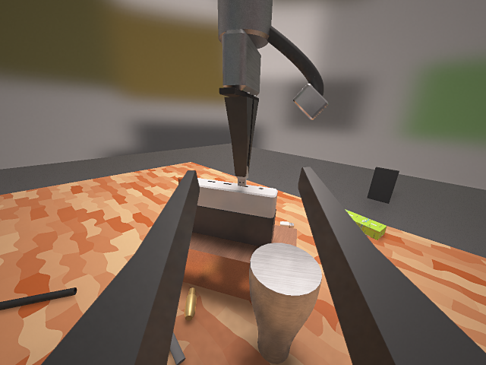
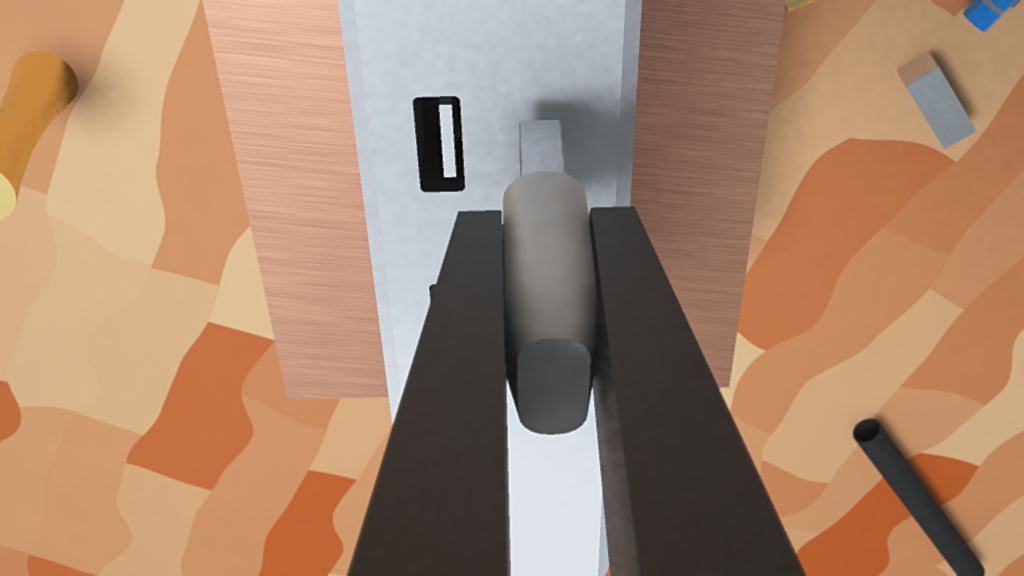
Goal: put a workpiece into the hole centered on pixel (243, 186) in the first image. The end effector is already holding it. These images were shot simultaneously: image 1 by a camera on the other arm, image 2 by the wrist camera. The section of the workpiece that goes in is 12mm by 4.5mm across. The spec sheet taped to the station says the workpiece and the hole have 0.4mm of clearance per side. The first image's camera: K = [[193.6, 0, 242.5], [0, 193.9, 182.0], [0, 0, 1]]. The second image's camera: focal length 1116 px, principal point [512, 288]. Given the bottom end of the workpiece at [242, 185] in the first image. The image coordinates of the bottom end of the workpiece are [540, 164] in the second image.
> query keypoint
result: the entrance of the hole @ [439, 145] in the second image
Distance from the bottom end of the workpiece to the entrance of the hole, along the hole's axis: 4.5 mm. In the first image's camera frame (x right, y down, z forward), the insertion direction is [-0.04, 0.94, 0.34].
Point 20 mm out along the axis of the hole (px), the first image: [244, 173]
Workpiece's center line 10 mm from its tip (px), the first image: [242, 179]
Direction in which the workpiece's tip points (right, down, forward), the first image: [-0.01, 0.95, 0.32]
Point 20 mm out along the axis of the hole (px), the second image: [433, 254]
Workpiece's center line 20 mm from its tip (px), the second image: [547, 286]
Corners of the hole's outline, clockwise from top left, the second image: [412, 97], [460, 95], [465, 191], [420, 192]
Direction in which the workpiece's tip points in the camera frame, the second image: [-0.02, -0.67, 0.74]
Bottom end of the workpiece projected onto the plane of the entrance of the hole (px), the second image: [538, 142]
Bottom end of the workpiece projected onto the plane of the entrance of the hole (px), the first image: [241, 188]

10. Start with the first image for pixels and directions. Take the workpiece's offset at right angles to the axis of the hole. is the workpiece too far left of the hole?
yes

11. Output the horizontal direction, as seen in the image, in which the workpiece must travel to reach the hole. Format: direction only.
right

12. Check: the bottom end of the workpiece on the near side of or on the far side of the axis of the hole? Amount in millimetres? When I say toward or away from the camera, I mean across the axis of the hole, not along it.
11 mm to the near side

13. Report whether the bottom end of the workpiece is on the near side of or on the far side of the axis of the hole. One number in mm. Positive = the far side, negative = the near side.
-11

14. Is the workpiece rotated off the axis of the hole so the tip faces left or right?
Right

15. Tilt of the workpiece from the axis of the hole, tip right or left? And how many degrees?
2° right

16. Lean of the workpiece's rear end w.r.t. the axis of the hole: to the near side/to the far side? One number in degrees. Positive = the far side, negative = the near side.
1

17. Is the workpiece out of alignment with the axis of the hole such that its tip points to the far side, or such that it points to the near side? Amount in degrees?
1° to the near side

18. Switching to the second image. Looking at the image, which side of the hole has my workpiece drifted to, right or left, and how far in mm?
Right, 11 mm

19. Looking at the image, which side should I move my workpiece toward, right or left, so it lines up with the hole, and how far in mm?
Left, 11 mm
